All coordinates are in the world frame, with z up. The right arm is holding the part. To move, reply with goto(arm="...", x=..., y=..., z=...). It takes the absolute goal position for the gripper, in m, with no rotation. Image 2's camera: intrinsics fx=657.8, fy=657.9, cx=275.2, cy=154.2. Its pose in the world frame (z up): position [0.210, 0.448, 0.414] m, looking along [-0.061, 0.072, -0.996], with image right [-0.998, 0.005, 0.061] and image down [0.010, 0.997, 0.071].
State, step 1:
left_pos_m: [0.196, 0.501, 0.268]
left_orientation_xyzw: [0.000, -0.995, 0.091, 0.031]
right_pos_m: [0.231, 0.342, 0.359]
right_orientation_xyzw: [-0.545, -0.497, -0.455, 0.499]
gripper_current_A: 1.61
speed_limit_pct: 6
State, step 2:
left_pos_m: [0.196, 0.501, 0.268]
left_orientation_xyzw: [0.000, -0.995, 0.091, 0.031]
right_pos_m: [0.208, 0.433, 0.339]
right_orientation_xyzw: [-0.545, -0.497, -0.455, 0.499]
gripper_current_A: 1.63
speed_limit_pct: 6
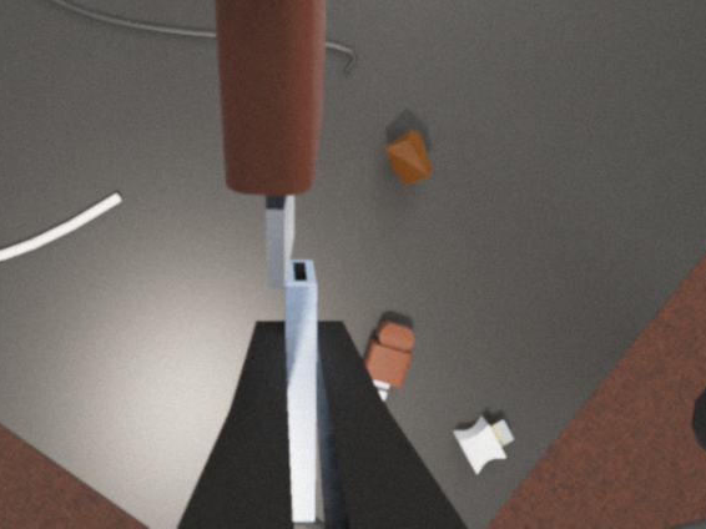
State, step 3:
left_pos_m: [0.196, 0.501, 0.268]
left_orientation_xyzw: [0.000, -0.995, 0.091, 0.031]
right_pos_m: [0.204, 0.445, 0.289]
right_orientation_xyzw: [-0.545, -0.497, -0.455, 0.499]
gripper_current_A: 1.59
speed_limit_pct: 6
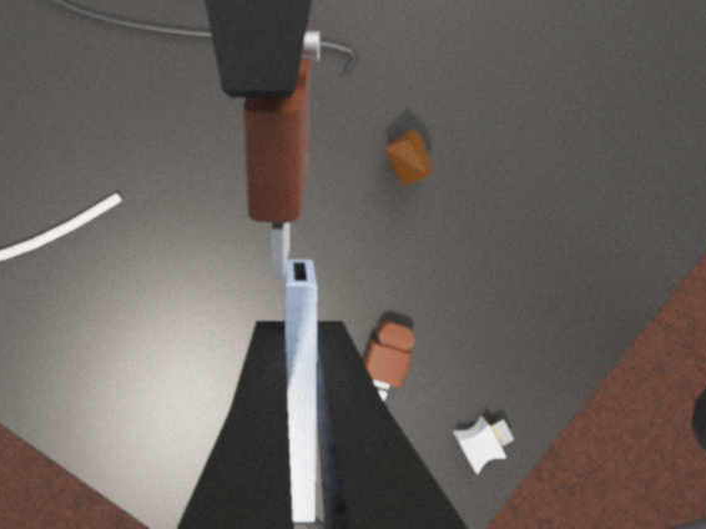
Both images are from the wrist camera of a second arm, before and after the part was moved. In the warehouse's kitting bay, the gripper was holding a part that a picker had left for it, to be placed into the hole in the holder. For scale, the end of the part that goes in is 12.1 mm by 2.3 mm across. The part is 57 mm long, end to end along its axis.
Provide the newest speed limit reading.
6%

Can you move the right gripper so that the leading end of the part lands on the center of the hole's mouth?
goto(arm="right", x=0.200, y=0.447, z=0.289)

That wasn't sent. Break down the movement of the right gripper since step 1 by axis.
[-0.027, 0.103, -0.070]
